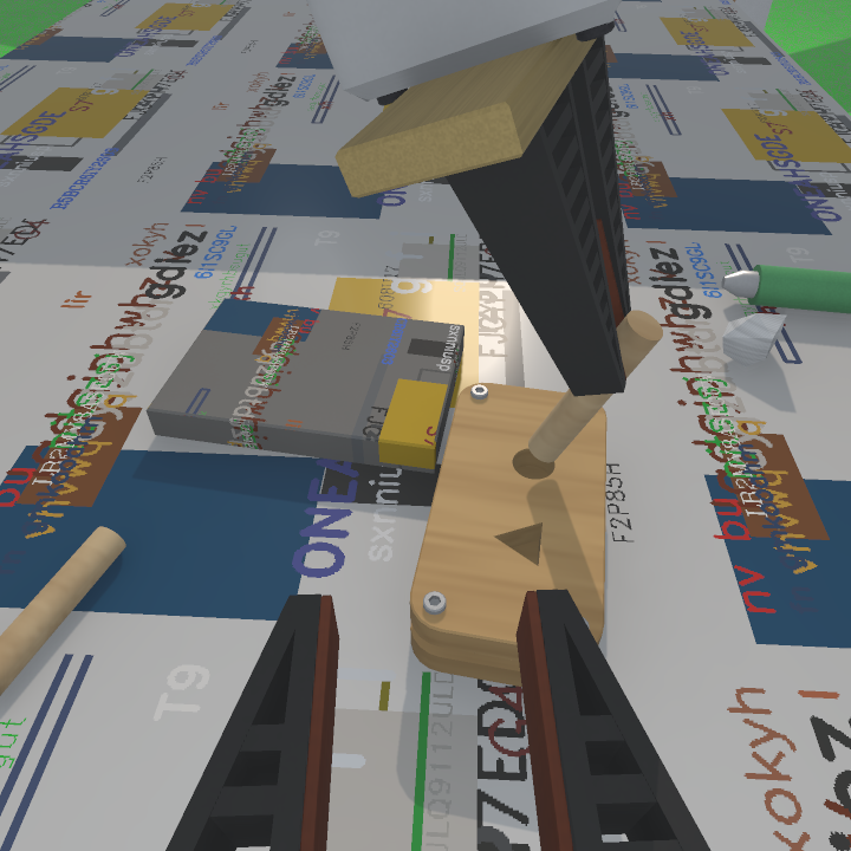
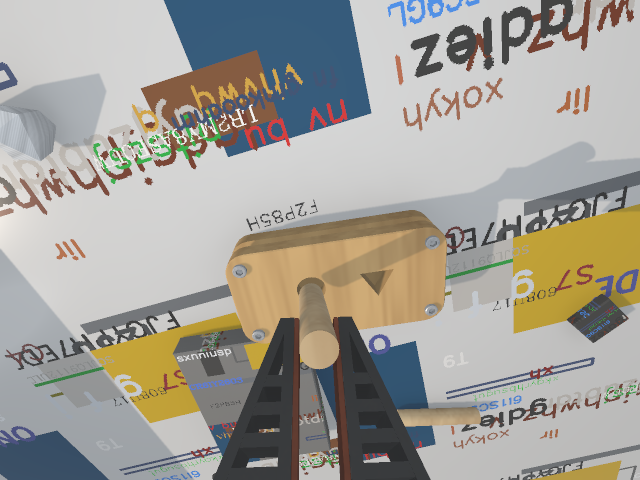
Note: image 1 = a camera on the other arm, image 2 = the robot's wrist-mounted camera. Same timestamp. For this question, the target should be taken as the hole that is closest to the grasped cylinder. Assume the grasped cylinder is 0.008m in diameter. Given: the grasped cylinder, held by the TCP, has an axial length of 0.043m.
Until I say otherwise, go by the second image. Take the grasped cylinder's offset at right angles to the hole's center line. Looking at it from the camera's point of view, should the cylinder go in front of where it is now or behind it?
behind

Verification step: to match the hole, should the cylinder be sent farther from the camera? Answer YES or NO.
YES

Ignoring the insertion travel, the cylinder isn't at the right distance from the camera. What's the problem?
It's too close to the camera.

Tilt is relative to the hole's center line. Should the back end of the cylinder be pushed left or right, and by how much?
Left, 2°

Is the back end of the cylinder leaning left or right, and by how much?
Right, 2°

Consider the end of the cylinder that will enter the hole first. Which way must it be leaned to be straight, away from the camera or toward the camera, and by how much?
Toward the camera, 21°
